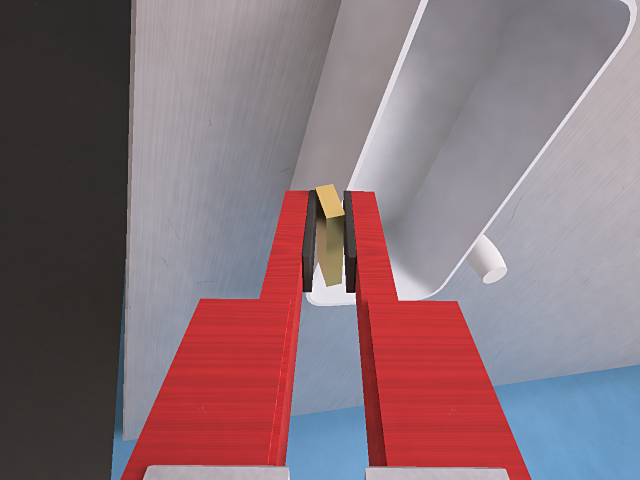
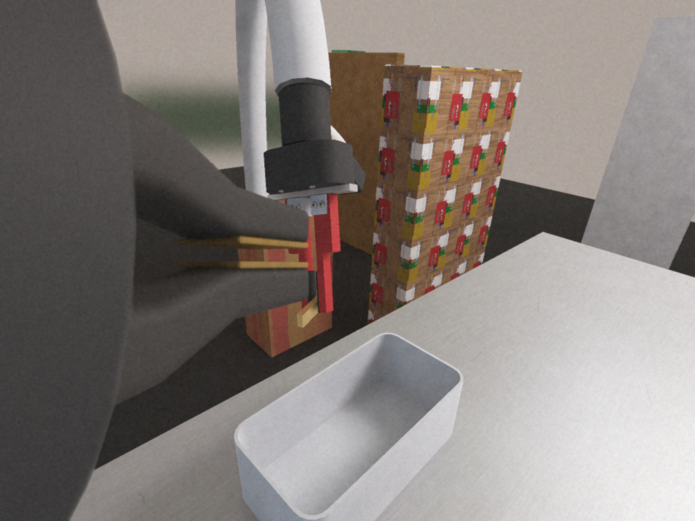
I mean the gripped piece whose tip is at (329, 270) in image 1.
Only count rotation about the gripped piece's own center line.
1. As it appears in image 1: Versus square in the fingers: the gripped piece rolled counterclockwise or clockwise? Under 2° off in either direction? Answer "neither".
Counterclockwise

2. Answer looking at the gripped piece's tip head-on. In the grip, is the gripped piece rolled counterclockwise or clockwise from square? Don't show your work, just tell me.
Clockwise

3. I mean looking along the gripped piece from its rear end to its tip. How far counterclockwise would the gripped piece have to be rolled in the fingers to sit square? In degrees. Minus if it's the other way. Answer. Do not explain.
-16
